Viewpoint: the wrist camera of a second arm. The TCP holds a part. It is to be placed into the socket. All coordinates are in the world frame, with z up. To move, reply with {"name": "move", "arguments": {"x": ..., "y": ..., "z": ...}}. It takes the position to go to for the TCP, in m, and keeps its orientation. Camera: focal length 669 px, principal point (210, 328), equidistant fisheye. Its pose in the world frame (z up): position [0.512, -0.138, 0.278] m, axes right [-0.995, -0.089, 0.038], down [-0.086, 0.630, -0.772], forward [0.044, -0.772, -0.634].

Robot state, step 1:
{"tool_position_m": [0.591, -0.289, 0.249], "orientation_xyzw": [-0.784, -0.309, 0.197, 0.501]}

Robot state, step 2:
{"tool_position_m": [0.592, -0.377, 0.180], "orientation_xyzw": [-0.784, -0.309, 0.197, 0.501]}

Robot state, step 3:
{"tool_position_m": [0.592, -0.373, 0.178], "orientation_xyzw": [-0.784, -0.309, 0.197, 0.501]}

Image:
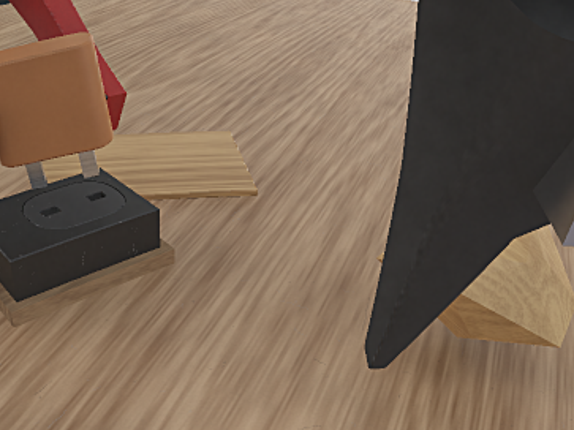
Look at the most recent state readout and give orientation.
[-0.784, -0.309, 0.197, 0.501]
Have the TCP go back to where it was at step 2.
{"name": "move", "arguments": {"x": 0.592, "y": -0.377, "z": 0.180}}
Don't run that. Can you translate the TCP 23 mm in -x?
{"name": "move", "arguments": {"x": 0.569, "y": -0.373, "z": 0.178}}
